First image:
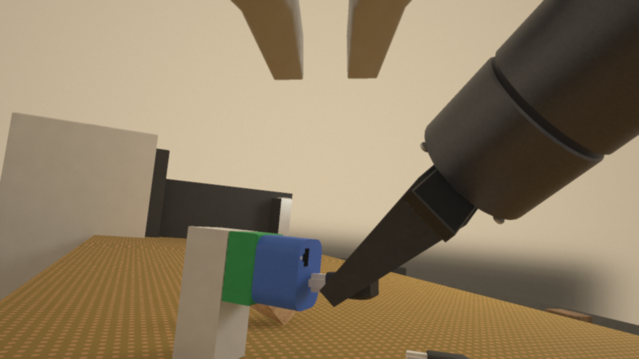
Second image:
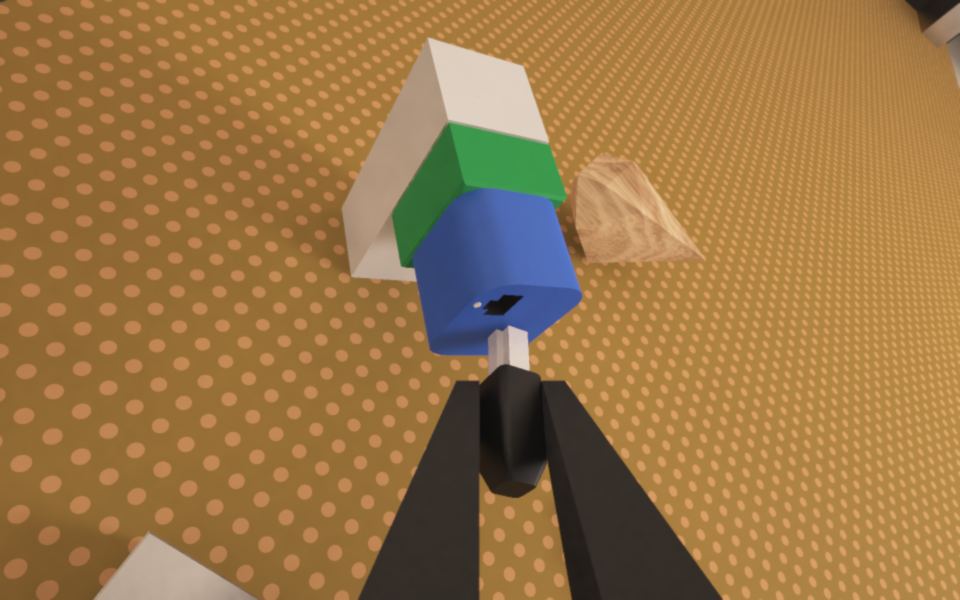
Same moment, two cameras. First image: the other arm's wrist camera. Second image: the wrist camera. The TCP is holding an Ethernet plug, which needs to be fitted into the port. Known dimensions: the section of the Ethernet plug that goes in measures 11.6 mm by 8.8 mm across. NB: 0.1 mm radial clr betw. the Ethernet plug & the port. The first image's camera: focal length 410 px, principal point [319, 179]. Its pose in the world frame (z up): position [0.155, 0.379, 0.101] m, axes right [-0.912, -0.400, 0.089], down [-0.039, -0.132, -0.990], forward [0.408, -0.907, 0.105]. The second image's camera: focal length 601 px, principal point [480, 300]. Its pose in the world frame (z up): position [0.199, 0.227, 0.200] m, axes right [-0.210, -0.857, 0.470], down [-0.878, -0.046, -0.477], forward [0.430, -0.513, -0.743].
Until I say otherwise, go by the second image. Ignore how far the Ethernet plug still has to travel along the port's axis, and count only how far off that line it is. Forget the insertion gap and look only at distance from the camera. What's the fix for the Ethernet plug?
Move it toward the camera.
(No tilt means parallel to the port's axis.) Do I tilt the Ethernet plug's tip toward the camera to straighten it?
Yes.
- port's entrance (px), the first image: [306, 257]
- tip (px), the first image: [313, 282]
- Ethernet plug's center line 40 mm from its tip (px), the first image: [364, 286]
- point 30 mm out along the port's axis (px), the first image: [350, 263]
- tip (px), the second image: [507, 338]
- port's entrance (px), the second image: [503, 305]
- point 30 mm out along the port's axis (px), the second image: [529, 409]
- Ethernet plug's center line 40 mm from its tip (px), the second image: [512, 462]
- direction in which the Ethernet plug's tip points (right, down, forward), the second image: [0.00, -0.77, 0.63]
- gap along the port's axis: 0.19 cm
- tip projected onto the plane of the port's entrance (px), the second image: [506, 332]
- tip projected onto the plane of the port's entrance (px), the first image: [311, 282]
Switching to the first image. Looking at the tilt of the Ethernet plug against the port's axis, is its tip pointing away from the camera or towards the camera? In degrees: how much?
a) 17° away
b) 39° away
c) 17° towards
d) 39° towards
a
